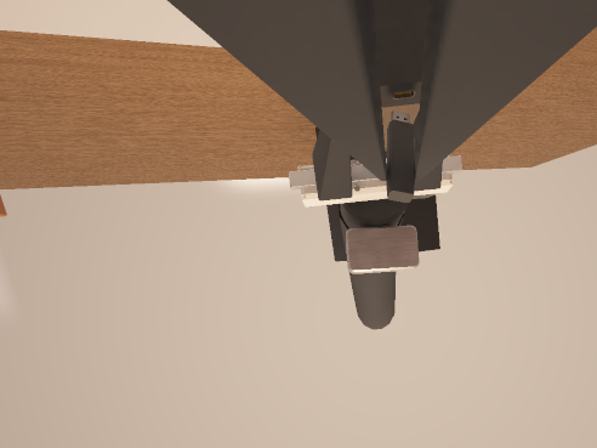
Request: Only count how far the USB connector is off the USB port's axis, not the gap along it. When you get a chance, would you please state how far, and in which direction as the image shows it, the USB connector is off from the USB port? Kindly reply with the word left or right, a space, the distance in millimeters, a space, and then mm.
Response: left 2.6 mm
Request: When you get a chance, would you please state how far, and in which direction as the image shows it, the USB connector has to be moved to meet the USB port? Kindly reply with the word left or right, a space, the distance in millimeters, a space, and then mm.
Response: right 2.6 mm
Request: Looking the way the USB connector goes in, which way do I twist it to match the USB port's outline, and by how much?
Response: Counterclockwise, 15°
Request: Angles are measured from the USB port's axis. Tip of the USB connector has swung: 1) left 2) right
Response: 2
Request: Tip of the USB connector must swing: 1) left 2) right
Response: 1
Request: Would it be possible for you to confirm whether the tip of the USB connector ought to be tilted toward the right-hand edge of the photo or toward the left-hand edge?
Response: It ought to be tilted toward the left-hand edge.
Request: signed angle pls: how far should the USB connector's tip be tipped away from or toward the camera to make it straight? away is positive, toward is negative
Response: -7°
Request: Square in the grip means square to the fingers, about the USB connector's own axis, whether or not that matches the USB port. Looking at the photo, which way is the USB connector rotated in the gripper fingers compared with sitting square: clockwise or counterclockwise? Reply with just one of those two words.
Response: clockwise
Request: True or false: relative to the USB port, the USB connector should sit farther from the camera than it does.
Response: False
